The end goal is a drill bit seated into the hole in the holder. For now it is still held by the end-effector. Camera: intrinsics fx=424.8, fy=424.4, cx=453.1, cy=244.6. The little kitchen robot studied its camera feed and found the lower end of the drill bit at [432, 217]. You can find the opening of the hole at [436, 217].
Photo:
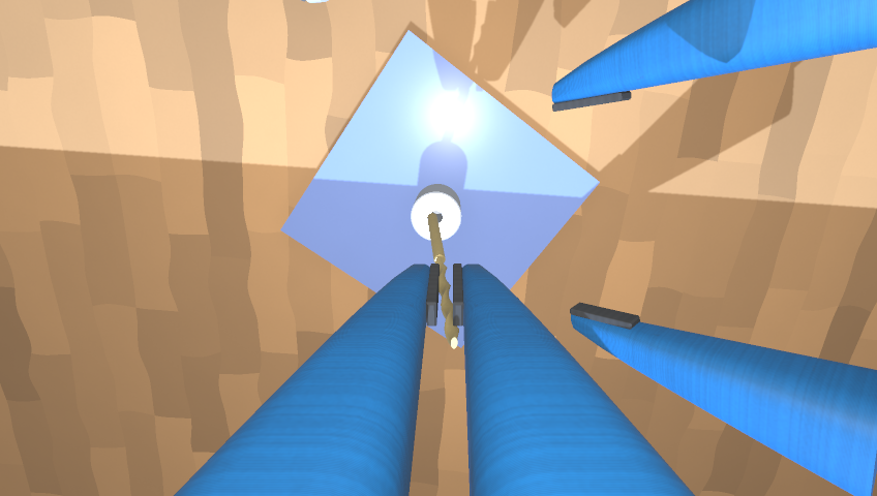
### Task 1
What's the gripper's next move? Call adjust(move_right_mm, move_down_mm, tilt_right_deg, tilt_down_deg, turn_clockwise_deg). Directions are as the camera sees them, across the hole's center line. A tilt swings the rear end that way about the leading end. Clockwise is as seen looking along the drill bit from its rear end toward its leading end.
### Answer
adjust(1.2, 0.9, -7, -14, 0)
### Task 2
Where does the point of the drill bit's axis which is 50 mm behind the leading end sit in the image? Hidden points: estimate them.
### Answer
[448, 312]
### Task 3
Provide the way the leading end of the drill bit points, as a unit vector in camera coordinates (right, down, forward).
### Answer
[-0.12, -0.51, 0.85]
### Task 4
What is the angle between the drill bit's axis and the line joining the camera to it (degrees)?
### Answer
27°
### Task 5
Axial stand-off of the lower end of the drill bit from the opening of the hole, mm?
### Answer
Can't tell exactly when looking along the axis: roughly 0 to 11 mm. A side view would help.
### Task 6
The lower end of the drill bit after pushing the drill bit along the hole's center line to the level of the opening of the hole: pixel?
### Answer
[432, 214]
